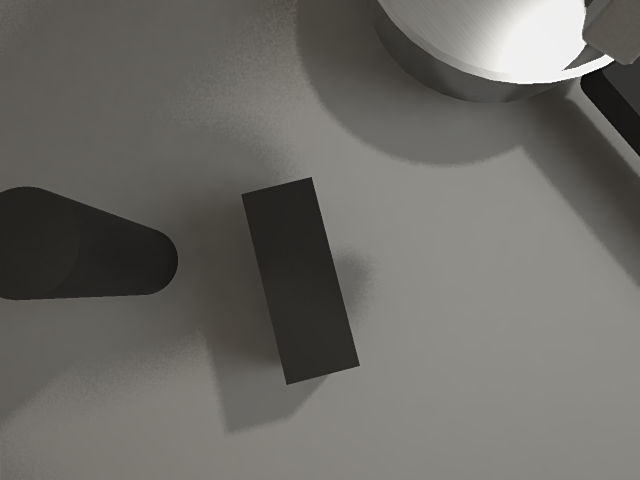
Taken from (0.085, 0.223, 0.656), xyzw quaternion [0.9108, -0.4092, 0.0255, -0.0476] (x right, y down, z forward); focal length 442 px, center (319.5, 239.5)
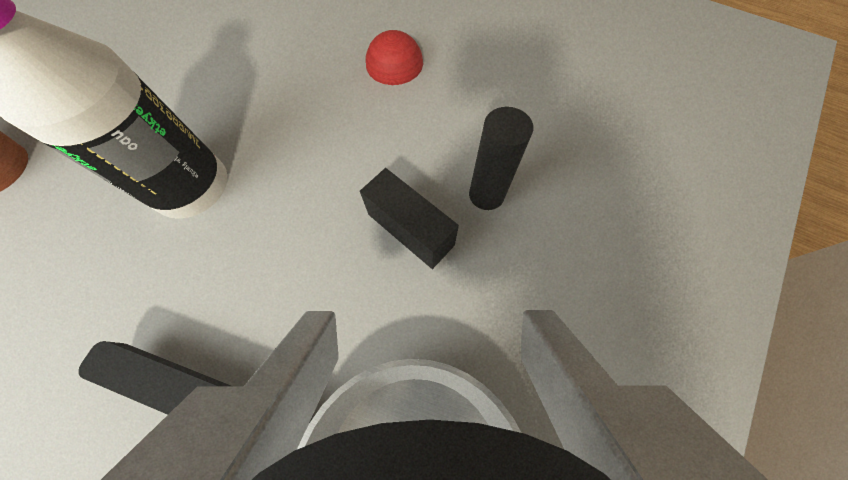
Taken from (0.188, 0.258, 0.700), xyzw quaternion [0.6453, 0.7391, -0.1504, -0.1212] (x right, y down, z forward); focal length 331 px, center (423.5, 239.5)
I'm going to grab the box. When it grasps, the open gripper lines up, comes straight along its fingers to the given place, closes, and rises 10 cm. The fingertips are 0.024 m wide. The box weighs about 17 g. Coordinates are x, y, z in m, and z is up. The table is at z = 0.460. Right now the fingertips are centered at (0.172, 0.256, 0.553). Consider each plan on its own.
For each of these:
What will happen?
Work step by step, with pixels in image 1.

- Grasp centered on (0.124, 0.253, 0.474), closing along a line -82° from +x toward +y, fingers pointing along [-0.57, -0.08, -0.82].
Open fingertips: (246, 119) and (403, 221)
Their height above the table: 0.014 m
Way in: clear.
Between the pads: nothing. They close 0.001 m to the side of it.
Answer: The fingers miss it, and close on air.

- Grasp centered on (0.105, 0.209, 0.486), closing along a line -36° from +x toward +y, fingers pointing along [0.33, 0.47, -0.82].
Open fingertips: (277, 295) and (476, 249)
Their height above the table: 0.026 m
Way in: a finger hits the box at (280, 358).
Answer: A finger hits the box on the way in.

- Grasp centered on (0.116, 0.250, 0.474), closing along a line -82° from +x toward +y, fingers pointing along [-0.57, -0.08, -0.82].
Open fingertips: (239, 138) and (396, 241)
Their height above the table: 0.014 m
Way in: clear.
The fingers overlap it by 0.013 m from their tips.
They meet a corner or a slope.
That's too steep for friction to hold.
Answer: It slips out as the fingers close.

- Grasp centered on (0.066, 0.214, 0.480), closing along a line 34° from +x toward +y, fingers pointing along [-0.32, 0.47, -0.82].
Open fingertips: (286, 444) and (312, 240)
Their height above the table: 0.020 m
Way in: a finger hits the box at (325, 233).
Answer: A finger hits the box on the way in.

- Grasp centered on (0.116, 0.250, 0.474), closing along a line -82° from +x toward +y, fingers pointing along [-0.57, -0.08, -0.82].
Open fingertips: (239, 138) and (397, 240)
Their height above the table: 0.014 m
Way in: clear.
The fingers overlap it by 0.013 m from their tips.
They meet a corner or a slope.
That's too steep for friction to hold.
Answer: It slips out as the fingers close.

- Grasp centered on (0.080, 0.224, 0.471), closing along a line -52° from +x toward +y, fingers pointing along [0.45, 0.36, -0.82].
Open fingertips: (210, 289) and (400, 300)
Their height above the table: 0.011 m
Way in: clear.
The fingers overlap it by 0.040 m from their tips.
Width at the pads: 0.034 m
Once gripped, the pads press on it head-on.
Weight: about 17 g
Center of mass: (301, 279)
The pads can hold that.
Answer: It's held firmly, and lifts cleanly.
